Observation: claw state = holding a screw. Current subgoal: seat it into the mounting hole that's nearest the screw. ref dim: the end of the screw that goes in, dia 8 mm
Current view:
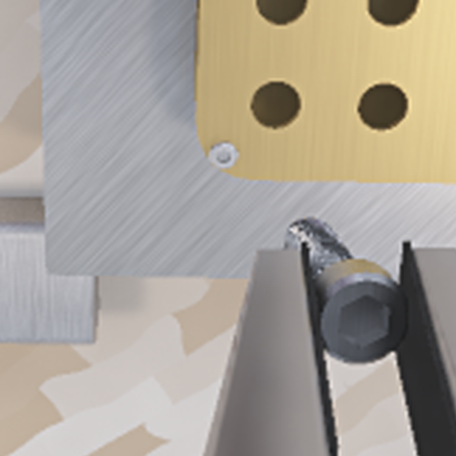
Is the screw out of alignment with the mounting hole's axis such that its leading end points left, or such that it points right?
left
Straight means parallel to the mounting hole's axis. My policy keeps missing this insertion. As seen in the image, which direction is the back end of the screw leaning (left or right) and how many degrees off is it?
Right, 7 degrees
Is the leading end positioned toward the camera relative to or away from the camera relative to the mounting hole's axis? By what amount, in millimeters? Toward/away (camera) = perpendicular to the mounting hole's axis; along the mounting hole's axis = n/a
away, 3 mm
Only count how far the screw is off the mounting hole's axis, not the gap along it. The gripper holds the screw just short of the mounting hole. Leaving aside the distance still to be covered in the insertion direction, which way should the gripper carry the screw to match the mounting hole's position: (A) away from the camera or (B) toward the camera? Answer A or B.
B
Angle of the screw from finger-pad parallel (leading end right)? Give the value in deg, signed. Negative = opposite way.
-6
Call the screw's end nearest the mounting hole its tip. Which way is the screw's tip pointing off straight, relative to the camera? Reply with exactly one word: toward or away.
away
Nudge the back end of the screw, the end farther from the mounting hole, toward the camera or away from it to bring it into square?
Away from it
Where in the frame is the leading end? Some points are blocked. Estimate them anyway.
[307, 240]
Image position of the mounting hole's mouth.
[275, 105]
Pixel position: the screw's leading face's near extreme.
[301, 217]
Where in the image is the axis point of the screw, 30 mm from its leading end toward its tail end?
[357, 312]
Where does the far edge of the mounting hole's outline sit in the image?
[281, 128]
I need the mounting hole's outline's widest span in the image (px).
51 px
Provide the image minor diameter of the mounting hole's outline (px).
47 px
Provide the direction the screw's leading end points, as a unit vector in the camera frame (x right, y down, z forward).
[-0.07, -0.29, 0.96]
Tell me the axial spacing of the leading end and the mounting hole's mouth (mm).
57 mm
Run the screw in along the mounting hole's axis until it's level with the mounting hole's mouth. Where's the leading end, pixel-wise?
[276, 118]
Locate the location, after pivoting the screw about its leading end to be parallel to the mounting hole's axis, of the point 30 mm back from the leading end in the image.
[332, 338]
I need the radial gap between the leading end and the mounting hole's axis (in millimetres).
3 mm
